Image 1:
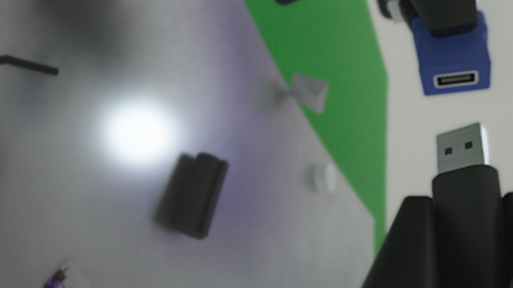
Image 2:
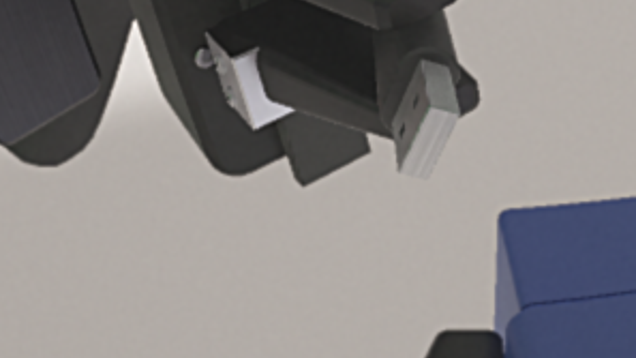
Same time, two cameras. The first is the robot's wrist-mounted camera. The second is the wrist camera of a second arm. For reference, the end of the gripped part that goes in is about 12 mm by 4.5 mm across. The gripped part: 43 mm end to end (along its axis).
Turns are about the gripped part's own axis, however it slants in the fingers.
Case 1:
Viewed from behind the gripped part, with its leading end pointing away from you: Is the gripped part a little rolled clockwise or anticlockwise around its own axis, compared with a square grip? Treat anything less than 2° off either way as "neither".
Anticlockwise
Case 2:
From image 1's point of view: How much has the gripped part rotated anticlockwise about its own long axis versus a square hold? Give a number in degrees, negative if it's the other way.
30
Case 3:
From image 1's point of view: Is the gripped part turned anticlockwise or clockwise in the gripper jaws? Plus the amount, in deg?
Anticlockwise, 30°
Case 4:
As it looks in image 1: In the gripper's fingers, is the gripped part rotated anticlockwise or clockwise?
Anticlockwise
